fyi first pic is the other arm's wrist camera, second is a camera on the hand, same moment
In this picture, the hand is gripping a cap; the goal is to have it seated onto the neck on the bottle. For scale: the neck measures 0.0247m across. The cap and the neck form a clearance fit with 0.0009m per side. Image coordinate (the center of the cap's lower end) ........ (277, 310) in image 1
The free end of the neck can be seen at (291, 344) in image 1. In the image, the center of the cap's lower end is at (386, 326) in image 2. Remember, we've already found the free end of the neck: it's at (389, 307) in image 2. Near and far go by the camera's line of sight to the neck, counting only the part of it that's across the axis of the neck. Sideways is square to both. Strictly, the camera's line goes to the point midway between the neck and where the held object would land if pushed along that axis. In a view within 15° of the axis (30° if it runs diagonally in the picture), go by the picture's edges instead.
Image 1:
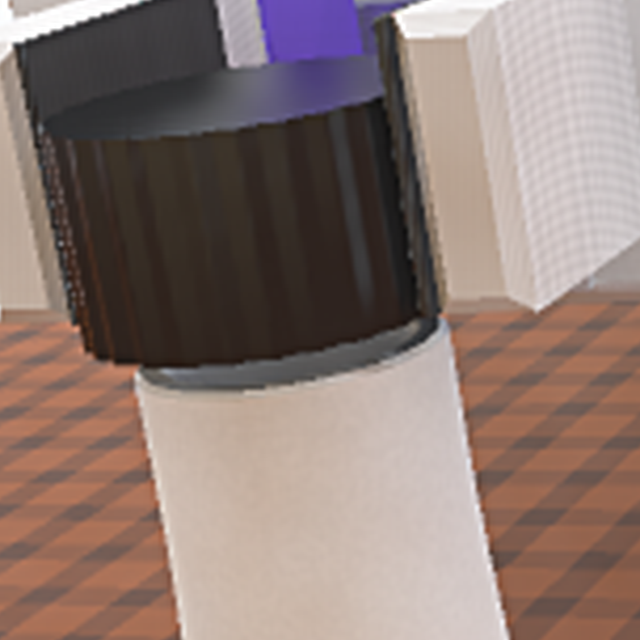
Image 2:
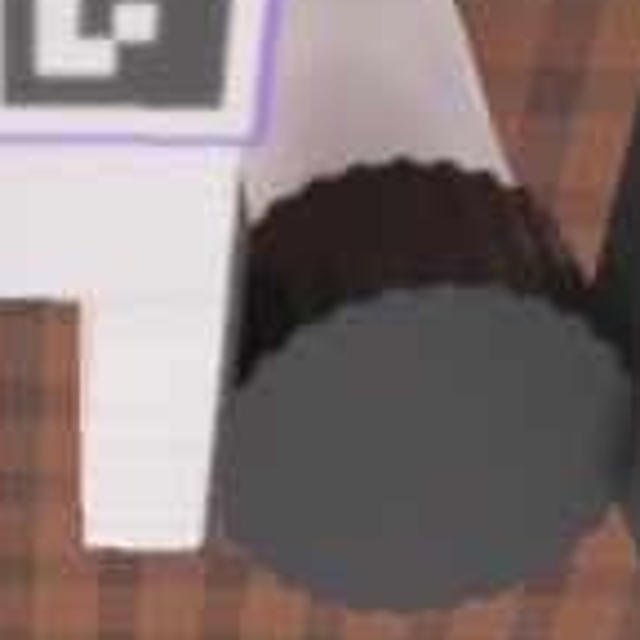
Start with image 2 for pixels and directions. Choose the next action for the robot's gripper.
It's lined up and straight, so guide it straight on.
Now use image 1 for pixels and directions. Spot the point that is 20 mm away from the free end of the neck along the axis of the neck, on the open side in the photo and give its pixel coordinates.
(245, 93)
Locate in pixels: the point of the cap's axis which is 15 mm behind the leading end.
(243, 122)
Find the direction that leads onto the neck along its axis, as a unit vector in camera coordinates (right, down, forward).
[0.12, 0.95, 0.29]
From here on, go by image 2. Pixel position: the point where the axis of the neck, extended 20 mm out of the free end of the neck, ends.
(433, 464)
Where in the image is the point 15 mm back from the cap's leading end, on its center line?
(418, 443)
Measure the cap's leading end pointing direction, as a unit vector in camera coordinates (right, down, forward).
[0.02, -0.63, 0.78]
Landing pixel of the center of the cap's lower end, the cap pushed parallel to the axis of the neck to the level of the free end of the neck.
(380, 306)
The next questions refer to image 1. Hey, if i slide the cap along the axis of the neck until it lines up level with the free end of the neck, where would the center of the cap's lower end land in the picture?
(284, 344)
